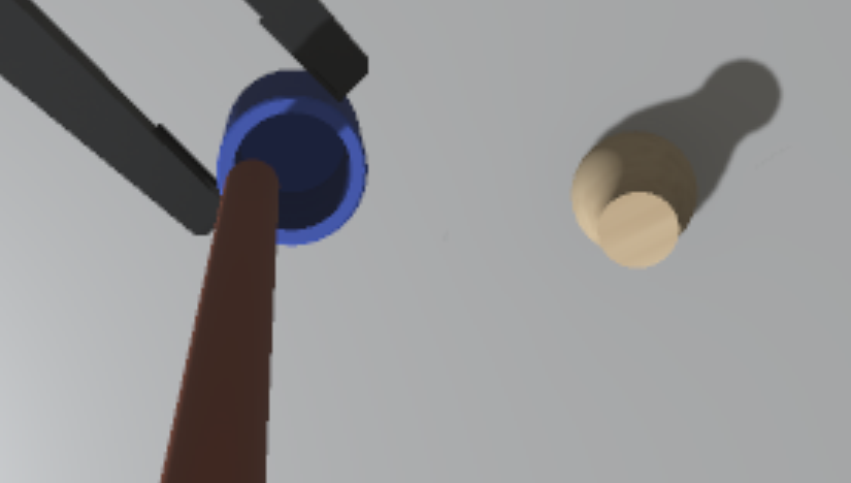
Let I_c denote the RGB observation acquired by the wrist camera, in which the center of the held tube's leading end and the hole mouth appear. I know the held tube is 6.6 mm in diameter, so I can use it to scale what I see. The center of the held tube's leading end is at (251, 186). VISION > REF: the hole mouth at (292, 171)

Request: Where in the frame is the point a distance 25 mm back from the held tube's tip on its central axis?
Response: (247, 221)

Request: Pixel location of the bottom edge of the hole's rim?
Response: (291, 230)

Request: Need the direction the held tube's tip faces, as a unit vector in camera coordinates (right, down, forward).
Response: [0.05, -0.24, 0.97]

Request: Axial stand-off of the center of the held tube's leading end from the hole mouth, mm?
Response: Can't tell exactly from nearly end-on: about 0 to 7 mm. A look from the side would settle it.

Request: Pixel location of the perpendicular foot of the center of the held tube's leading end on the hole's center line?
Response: (292, 173)

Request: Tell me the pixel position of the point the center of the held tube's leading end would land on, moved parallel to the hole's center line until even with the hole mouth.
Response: (252, 185)

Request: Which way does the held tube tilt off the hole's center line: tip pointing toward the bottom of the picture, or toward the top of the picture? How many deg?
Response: 0.0°

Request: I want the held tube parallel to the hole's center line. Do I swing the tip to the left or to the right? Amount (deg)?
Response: 0.0°

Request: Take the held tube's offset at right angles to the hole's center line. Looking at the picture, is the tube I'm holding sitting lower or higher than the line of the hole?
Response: lower

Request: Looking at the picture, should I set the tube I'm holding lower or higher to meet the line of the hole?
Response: higher

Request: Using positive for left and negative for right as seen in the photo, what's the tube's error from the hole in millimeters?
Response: +4.8 mm

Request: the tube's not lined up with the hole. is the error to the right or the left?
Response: to the left
